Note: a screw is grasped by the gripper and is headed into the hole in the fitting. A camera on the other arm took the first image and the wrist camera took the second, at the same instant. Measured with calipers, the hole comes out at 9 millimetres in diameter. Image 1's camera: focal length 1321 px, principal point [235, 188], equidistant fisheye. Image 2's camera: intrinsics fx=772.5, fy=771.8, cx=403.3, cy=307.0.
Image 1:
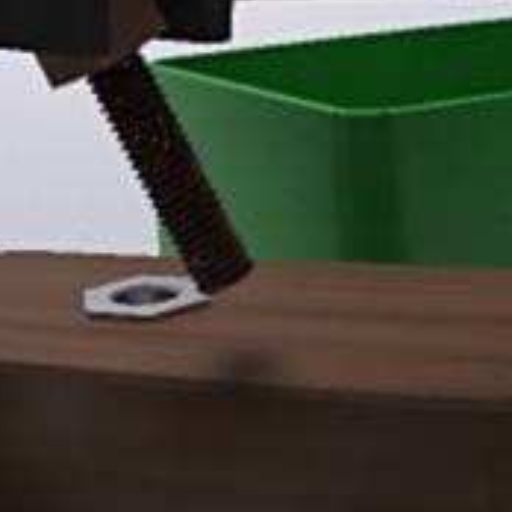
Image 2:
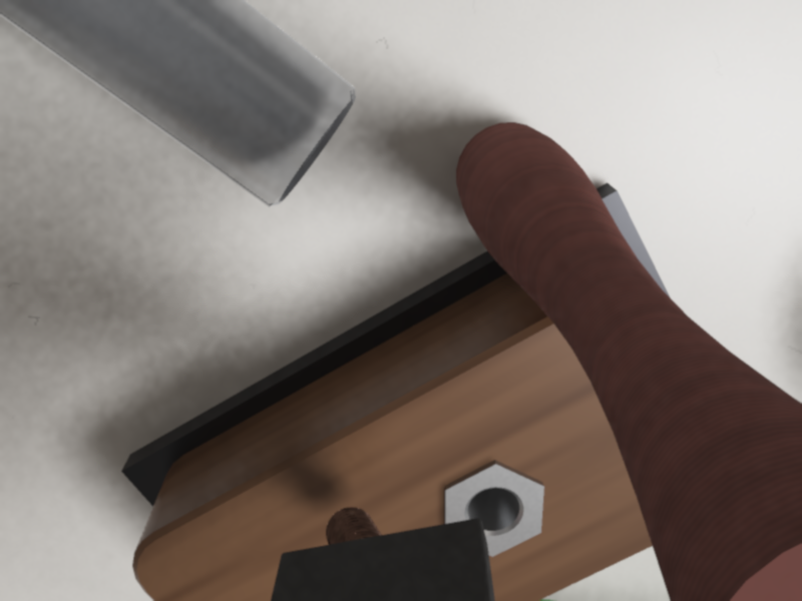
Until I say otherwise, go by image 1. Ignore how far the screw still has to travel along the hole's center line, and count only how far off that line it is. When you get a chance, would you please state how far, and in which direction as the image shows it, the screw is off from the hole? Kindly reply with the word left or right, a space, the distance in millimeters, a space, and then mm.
right 10.7 mm

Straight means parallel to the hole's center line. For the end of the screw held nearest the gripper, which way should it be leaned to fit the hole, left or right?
right

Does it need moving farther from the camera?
Yes.

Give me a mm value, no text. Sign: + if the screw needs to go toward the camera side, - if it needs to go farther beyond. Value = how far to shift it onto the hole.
-22.3

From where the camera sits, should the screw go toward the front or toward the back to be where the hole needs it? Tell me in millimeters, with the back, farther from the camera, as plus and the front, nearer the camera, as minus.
+22.3 mm
